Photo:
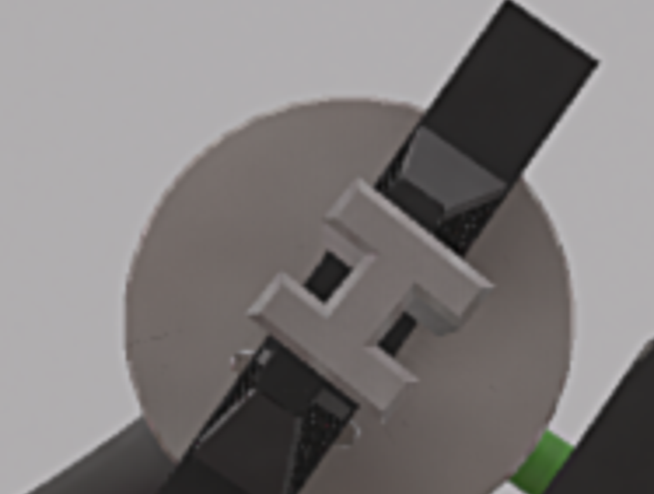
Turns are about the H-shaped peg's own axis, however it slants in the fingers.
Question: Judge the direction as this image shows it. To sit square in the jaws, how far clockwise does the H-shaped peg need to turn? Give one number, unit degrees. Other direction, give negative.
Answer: -3.7
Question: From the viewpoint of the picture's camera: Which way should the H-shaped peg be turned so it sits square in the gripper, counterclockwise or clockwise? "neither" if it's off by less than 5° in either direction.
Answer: neither
